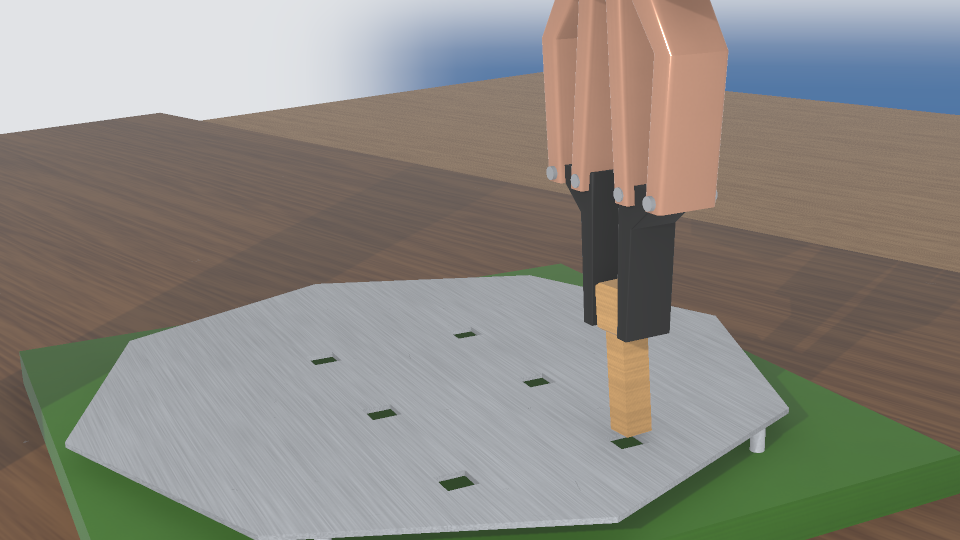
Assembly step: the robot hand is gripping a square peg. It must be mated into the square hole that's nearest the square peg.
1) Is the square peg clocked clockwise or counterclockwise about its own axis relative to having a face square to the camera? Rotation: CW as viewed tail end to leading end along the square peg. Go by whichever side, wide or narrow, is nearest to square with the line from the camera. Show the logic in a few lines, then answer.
Across its leading end, its midline runs from (619, 433) to (643, 426)
Square to the camera, that would run from (616, 430) to (645, 429)
So it's rolled about 34° counterclockwise
Final answer: Counterclockwise
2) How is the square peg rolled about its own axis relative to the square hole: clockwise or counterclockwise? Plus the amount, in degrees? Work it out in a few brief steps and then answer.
Across its leading end, its midline runs from (619, 433) to (643, 426)
Matched to the square hole, that would run from (618, 433) to (643, 426)
So it's rolled about 2° counterclockwise
Final answer: 2 degrees counterclockwise
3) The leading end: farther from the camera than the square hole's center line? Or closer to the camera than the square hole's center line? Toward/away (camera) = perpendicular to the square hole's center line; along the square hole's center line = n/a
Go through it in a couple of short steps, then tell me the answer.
Leading end at (631, 429), square hole at (626, 439)
Gap along the axis ≈ 1.8 mm
Pushed straight in, it lands at (631, 434)
Its miss has a component of 5.4 px farther from the camera
Scale that way ≈ 1.23 px/mm
Offset = 5.4 / 1.23 = 4.4 mm
Final answer: Farther
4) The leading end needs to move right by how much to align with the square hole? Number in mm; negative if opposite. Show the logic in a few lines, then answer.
Leading end at (631, 429), square hole at (626, 439)
Gap along the axis ≈ 1.8 mm
Pushed straight in, it lands at (631, 434)
Its miss has a component of 4.2 px right
Scale that way ≈ 3.04 px/mm
Offset = 4.2 / 3.04 = 1.4 mm
Final answer: -1.4
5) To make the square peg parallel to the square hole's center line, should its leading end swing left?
Yes
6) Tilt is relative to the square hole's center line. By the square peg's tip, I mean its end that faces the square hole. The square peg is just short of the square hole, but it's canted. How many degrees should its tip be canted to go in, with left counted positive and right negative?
+3°
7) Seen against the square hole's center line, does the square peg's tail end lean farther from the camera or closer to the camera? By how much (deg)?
1 degree farther
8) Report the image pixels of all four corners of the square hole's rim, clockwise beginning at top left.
(604, 437), (631, 430), (650, 442), (621, 449)
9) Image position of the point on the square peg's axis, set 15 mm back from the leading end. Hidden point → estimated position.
(629, 387)
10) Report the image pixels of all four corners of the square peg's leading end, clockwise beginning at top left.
(610, 428), (634, 421), (651, 430), (627, 437)
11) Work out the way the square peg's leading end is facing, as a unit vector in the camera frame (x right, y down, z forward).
[0.07, 0.96, 0.25]
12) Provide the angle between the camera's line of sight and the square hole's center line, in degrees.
66
